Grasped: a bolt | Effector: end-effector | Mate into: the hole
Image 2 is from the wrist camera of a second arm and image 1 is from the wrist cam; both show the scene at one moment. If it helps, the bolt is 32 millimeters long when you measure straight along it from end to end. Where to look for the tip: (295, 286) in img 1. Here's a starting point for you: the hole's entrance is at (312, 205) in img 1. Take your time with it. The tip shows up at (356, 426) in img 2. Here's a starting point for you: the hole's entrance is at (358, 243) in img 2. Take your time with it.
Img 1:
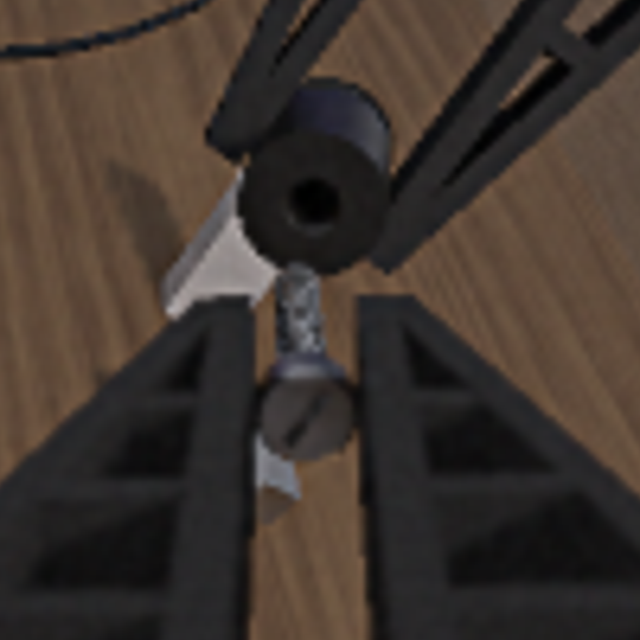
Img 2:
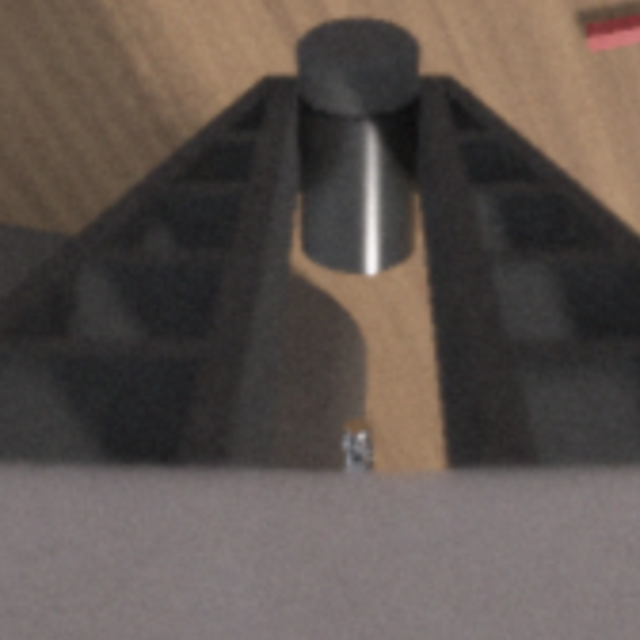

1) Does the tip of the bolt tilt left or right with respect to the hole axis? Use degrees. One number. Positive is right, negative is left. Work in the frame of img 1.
-4.7

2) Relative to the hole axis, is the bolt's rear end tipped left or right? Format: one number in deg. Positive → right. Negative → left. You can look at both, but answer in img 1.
+4.7
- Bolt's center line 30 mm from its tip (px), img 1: (306, 406)
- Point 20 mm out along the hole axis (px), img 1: (301, 259)
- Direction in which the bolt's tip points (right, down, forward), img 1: [-0.02, -0.35, 0.93]
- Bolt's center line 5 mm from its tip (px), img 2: (359, 454)
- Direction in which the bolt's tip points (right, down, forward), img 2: [-0.08, -0.90, -0.43]
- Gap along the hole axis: 30 mm
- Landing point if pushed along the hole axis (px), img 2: (356, 244)
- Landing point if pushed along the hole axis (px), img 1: (312, 201)

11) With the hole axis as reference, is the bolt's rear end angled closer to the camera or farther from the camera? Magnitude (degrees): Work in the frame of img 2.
Closer, 1.9°
